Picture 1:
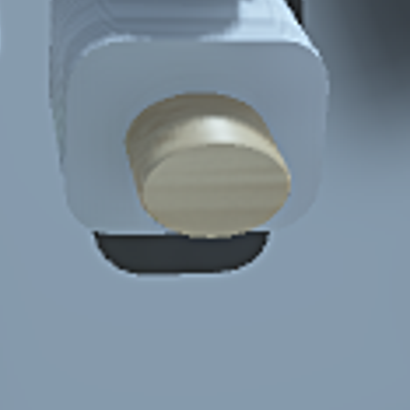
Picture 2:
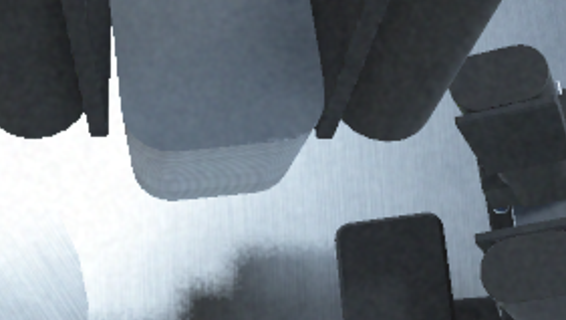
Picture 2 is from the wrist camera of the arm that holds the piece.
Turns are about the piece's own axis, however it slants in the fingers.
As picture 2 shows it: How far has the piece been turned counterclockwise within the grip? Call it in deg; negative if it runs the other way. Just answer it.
+6
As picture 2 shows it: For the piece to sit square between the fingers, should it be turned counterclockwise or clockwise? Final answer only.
clockwise
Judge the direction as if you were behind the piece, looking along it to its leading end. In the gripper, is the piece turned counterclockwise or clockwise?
counterclockwise
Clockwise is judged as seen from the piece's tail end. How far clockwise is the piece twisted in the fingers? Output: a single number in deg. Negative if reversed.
-6
